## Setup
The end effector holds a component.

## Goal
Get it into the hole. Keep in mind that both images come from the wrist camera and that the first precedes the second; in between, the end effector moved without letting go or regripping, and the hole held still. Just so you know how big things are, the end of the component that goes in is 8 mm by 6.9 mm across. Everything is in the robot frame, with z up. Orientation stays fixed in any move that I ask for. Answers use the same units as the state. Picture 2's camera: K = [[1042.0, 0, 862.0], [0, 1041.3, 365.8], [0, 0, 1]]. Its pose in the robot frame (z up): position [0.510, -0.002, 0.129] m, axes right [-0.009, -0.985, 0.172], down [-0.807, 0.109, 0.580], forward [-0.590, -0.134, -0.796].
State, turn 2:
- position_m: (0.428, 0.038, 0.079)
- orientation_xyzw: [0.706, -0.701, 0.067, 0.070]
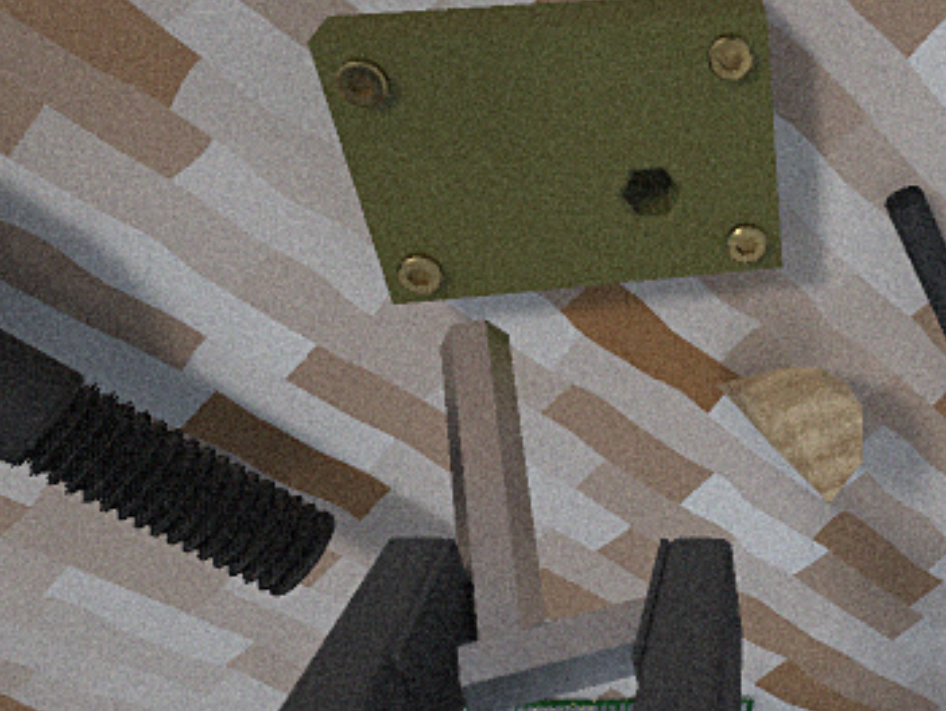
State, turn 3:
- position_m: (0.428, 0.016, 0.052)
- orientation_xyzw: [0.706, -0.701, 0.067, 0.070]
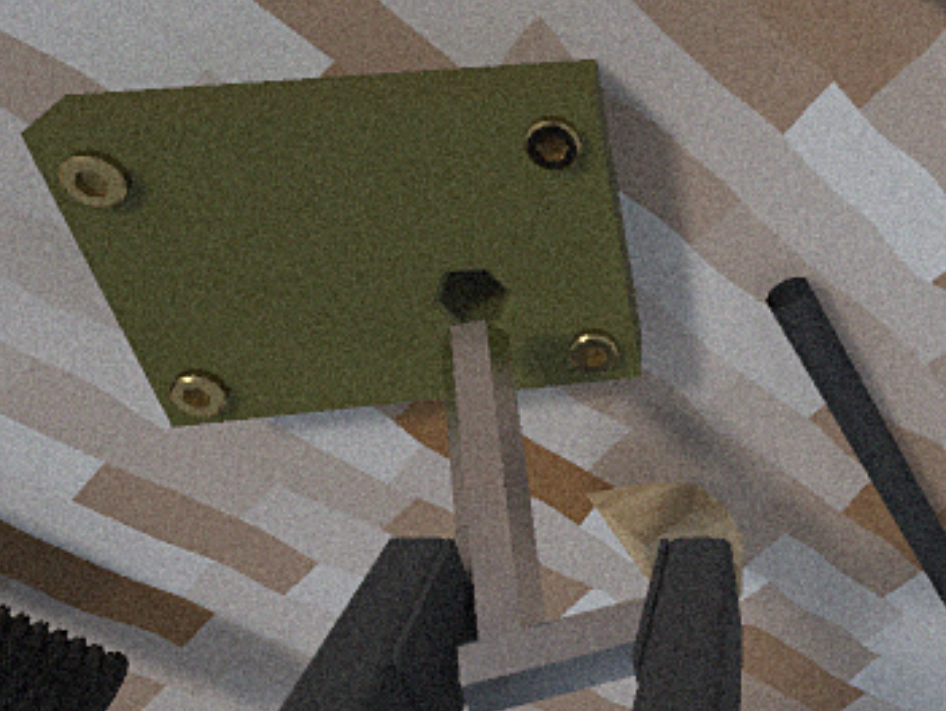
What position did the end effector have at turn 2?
(0.428, 0.038, 0.079)
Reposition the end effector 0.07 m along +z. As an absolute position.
(0.428, 0.016, 0.122)
